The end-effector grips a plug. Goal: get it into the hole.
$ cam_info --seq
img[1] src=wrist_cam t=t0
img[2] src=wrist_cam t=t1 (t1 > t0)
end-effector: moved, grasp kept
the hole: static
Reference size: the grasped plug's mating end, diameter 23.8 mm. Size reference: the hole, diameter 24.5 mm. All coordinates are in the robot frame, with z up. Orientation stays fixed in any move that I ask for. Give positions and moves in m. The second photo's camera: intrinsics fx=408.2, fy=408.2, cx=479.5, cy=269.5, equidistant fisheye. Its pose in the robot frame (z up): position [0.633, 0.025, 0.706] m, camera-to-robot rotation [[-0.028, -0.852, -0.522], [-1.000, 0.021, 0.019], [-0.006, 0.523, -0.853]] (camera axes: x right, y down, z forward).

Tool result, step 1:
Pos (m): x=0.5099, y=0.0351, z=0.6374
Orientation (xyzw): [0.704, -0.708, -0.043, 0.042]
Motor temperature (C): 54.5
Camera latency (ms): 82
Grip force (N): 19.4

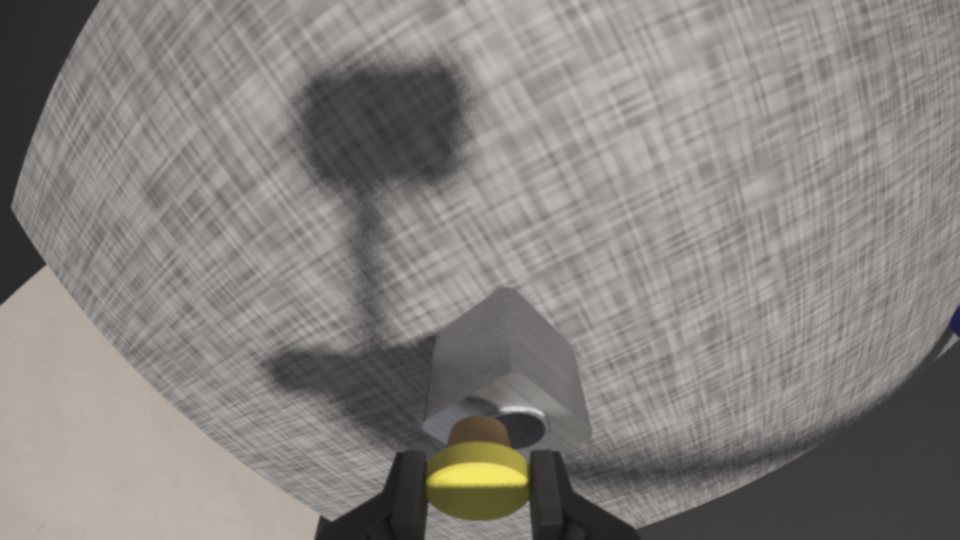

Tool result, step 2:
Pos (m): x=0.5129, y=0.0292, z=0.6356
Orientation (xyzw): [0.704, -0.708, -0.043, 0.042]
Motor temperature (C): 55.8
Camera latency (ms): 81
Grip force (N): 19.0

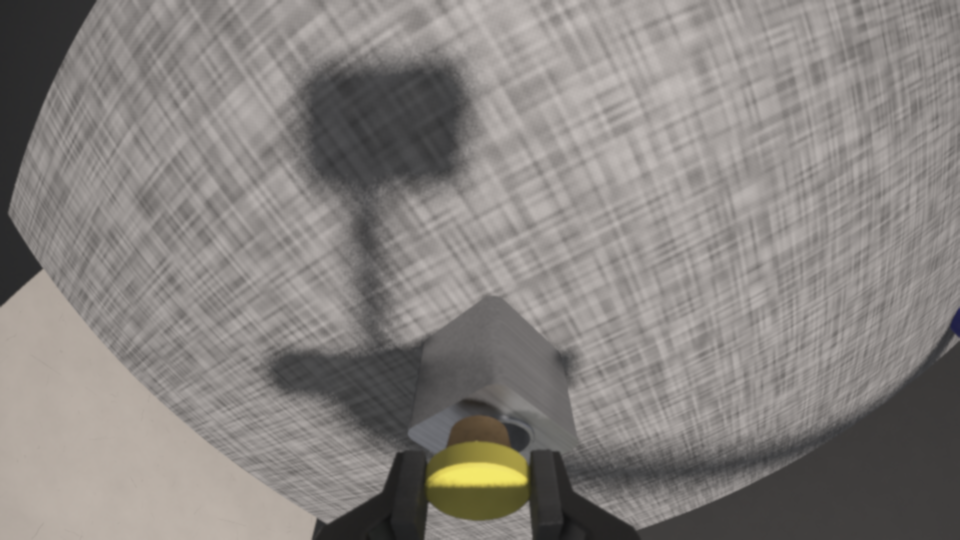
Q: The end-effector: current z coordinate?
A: 0.6356
